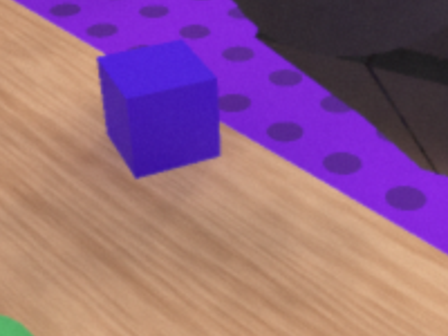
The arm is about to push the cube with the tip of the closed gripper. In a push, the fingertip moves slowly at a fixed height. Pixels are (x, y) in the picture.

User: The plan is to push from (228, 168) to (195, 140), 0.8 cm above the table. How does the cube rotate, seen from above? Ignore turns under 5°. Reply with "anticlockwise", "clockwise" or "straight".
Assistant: anticlockwise
